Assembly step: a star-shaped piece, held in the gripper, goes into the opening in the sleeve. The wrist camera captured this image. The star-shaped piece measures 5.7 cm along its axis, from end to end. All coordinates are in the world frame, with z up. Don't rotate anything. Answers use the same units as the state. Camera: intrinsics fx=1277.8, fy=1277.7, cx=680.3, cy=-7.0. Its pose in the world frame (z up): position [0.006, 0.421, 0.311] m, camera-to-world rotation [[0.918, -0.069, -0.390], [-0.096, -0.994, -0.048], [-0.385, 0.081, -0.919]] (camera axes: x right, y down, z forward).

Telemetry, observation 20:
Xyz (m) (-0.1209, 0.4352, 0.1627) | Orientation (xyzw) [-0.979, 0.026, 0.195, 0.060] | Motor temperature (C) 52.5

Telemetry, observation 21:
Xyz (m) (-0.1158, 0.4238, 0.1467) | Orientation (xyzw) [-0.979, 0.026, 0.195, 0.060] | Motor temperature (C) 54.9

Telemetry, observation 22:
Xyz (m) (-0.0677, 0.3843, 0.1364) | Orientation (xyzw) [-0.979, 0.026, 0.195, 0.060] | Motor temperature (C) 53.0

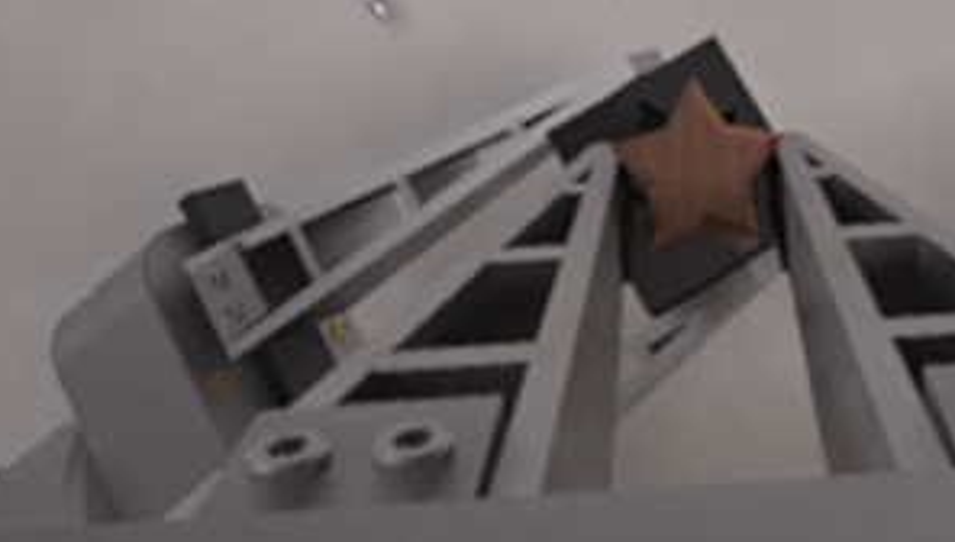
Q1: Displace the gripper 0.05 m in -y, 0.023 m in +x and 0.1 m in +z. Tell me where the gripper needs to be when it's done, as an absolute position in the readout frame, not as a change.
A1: (-0.0447, 0.3343, 0.2364)
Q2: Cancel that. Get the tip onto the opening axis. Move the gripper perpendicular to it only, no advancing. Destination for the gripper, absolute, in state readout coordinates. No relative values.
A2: (-0.0706, 0.3900, 0.1359)
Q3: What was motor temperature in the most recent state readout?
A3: 53.0 C
